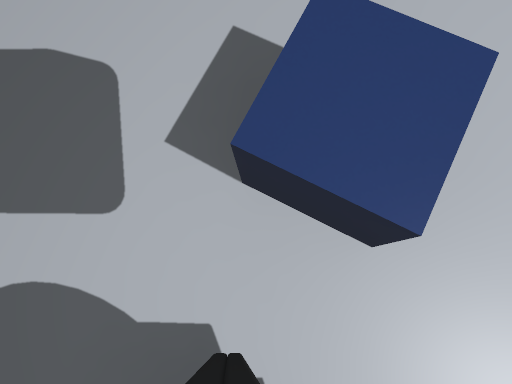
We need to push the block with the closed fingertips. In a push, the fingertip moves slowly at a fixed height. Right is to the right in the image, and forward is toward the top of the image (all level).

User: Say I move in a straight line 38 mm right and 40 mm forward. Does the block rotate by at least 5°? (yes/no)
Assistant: yes

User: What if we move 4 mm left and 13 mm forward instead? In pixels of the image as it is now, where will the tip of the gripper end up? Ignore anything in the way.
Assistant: (215, 307)
